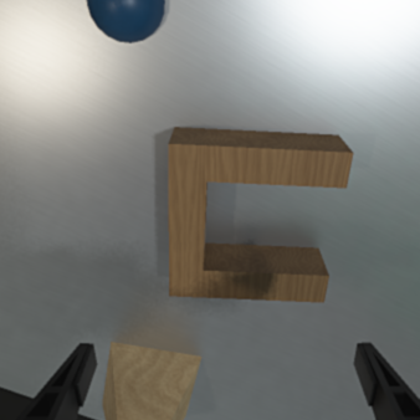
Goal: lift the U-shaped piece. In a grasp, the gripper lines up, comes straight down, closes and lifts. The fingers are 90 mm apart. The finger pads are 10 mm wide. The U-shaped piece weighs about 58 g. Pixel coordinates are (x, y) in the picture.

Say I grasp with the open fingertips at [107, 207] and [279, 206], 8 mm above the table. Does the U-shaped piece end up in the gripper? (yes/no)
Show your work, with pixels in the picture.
Way in: clear.
The fingers overlap it by 18 mm from their tips.
Width at the pads: 17 mm
Once gripped, the pads press on it head-on.
Weight: about 58 g
Center of mass: [237, 216], 25 mm horizontally from the middle of where it's gripped
The pads can hold that.
Answer: yes
